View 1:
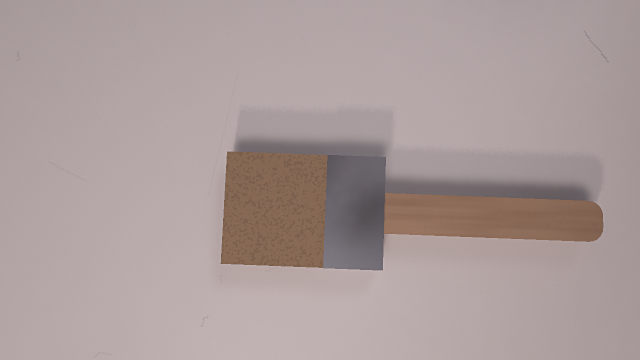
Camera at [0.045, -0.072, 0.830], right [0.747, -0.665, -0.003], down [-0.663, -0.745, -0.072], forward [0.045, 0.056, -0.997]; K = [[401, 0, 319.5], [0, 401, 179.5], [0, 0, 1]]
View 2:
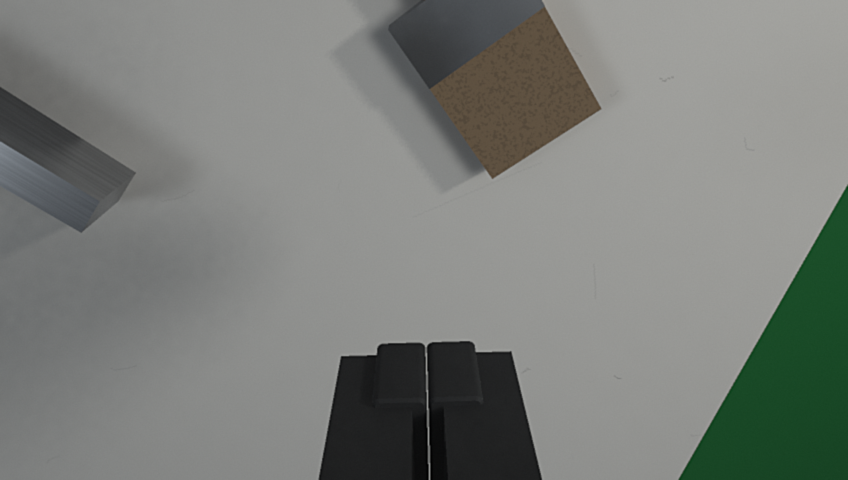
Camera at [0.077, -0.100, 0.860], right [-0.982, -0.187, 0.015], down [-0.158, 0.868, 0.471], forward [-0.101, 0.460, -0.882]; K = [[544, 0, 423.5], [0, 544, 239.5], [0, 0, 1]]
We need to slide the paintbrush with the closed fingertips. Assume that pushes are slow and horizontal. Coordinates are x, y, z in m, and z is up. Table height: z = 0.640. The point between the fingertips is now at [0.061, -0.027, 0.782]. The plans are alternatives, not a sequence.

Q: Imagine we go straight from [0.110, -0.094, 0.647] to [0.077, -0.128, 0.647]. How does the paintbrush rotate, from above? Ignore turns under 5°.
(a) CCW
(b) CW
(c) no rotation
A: b

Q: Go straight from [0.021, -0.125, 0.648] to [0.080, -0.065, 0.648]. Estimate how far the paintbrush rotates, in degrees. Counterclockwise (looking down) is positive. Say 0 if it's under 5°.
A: -37

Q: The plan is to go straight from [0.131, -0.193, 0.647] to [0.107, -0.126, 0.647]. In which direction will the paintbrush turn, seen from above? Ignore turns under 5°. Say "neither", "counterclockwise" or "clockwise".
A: counterclockwise

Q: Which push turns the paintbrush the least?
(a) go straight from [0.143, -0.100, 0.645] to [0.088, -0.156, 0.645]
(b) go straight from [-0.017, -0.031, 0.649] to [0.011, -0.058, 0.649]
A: (b)
